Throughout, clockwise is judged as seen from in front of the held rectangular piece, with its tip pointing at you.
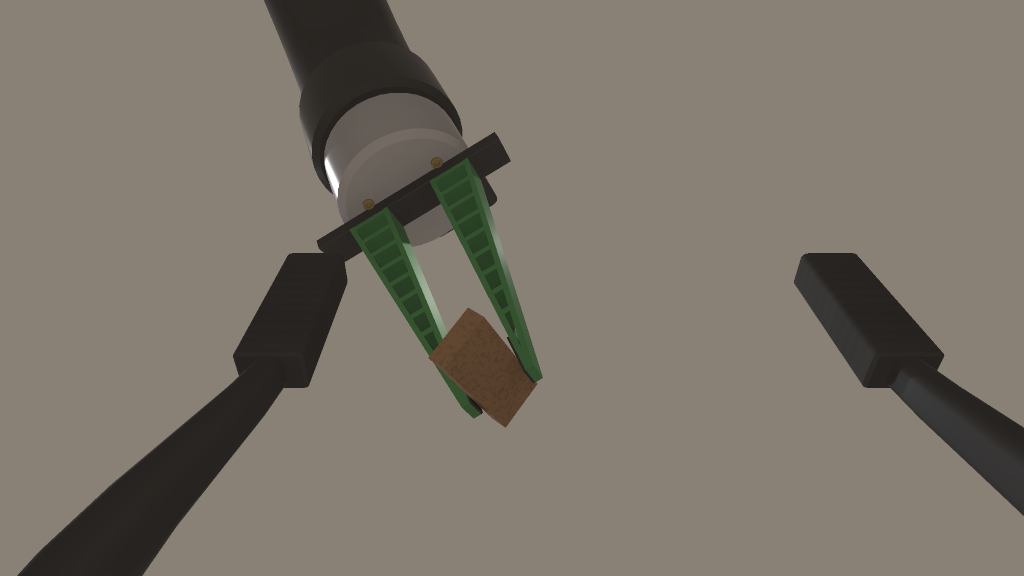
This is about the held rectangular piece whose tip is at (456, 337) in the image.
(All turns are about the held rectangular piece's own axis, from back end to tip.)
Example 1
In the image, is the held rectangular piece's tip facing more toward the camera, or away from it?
toward
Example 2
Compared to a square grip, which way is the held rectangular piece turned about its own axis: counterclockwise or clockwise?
counterclockwise
